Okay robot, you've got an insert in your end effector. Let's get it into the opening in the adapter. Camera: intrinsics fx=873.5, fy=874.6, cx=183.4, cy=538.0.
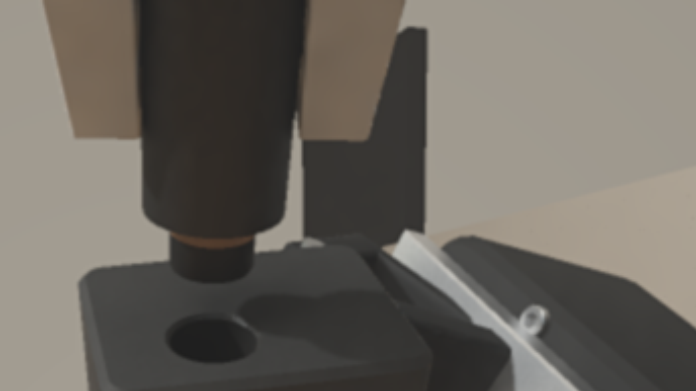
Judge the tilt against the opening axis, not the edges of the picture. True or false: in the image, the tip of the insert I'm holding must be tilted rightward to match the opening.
True
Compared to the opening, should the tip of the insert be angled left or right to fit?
Right.
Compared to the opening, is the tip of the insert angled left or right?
Left.
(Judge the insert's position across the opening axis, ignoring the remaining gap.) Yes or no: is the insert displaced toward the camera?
No
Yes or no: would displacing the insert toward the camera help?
Yes
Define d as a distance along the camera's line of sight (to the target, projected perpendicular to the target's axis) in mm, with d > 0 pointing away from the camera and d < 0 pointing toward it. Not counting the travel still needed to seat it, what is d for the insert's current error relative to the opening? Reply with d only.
7.1
